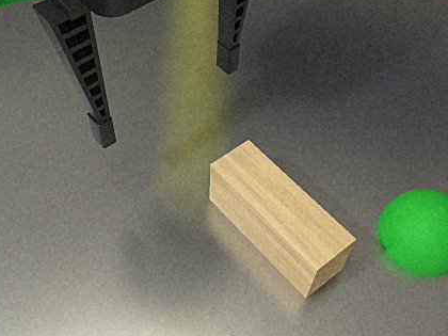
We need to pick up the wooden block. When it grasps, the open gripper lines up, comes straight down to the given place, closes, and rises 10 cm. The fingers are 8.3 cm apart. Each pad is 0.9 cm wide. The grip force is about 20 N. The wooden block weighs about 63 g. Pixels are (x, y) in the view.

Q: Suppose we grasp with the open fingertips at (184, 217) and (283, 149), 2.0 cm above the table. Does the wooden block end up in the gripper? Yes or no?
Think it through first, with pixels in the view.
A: Way in: clear.
The fingers overlap it by 1.8 cm from their tips.
Width at the pads: 3.0 cm
Once gripped, the pads press on it head-on.
Weight: about 63 g
Center of mass: (276, 217), 3.5 cm horizontally from the middle of where it's gripped
The pads can hold that.
Answer: Yes
